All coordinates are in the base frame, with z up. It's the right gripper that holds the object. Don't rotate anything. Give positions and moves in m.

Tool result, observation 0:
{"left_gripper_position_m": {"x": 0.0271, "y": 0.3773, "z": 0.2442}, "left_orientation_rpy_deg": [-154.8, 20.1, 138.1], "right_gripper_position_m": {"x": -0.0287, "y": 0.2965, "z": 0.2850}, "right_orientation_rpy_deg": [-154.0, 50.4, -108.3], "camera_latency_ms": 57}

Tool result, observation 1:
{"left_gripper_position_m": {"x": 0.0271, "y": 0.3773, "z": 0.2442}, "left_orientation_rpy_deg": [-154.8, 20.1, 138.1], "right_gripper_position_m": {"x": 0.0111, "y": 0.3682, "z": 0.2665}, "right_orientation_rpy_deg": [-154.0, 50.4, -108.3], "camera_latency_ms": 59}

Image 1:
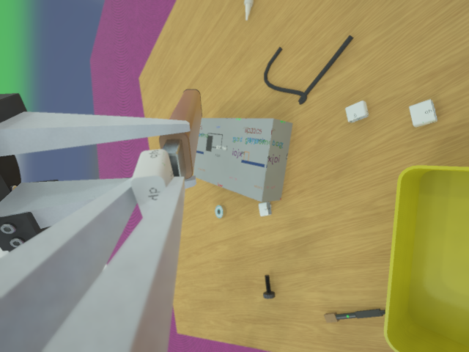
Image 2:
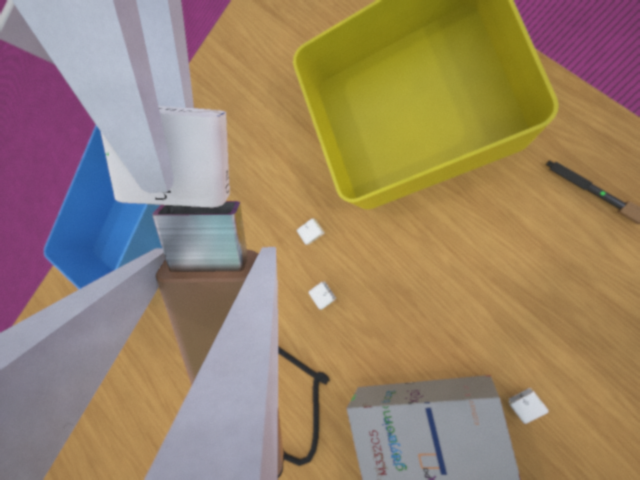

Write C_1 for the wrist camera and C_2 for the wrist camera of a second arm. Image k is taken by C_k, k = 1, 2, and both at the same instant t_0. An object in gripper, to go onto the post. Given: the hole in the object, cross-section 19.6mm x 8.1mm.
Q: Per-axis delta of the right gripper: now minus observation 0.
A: {"x": 0.0398, "y": 0.0717, "z": -0.0185}
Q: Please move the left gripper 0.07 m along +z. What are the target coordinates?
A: {"x": 0.0271, "y": 0.3773, "z": 0.3142}
